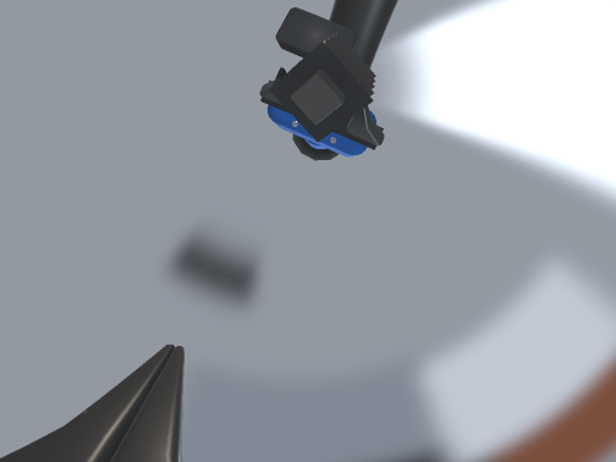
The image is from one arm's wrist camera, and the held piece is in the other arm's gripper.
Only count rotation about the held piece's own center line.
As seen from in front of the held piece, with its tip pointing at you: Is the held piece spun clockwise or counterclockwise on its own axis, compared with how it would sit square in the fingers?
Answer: clockwise
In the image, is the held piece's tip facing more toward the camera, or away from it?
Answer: toward
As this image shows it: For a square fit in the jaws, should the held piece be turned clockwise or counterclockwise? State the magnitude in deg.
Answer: counterclockwise, 28 degrees
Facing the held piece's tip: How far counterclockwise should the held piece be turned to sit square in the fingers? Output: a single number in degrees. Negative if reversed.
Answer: 28
